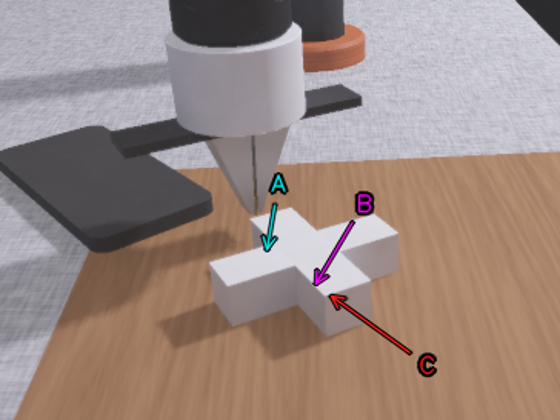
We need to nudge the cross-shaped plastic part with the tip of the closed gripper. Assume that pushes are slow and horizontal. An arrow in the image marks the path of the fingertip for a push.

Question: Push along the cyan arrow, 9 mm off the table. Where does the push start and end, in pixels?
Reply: From (274, 204) to (267, 249)

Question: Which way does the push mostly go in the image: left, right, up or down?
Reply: down

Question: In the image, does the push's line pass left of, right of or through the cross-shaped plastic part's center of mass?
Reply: Left of it

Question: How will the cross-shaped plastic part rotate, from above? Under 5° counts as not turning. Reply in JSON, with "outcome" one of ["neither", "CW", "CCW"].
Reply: {"outcome": "CCW"}
